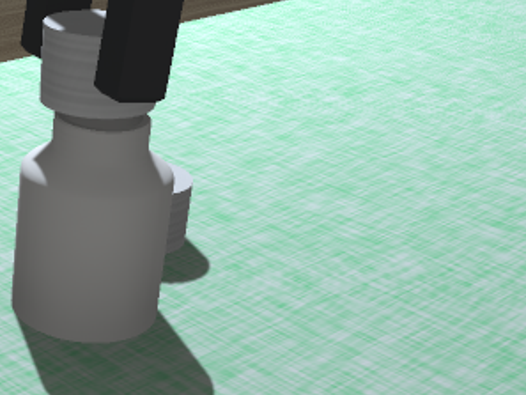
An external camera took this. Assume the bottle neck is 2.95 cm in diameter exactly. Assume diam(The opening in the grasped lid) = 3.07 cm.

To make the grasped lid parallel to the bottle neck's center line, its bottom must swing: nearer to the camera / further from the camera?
Further
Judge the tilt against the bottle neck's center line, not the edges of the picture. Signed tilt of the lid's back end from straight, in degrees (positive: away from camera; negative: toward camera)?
+3°
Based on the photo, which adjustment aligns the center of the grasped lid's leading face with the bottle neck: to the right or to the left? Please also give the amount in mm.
Right, 2.1 mm
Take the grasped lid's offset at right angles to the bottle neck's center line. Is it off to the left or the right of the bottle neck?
left
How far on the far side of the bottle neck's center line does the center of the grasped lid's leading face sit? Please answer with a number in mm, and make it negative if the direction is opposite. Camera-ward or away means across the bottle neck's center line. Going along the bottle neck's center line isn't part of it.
0.6
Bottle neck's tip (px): (102, 114)
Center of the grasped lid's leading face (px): (97, 102)
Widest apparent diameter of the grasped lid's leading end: 116 px
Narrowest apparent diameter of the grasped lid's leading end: 33 px
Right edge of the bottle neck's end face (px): (149, 119)
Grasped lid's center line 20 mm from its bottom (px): (101, 36)
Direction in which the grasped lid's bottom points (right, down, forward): [-0.03, 0.91, 0.41]
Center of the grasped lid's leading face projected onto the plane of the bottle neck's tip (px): (96, 113)
